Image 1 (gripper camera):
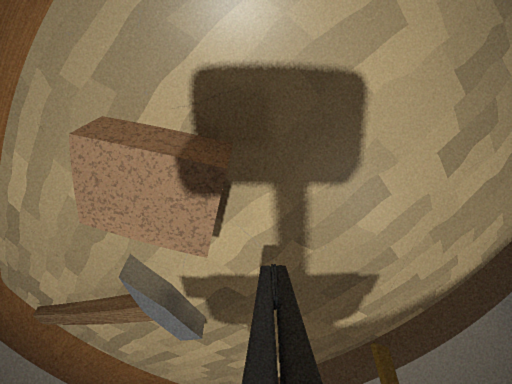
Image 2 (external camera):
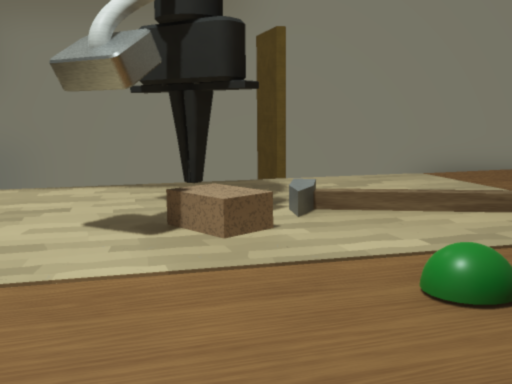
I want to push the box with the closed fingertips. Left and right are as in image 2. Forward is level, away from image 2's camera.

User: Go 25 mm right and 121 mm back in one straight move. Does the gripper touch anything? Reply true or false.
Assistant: true
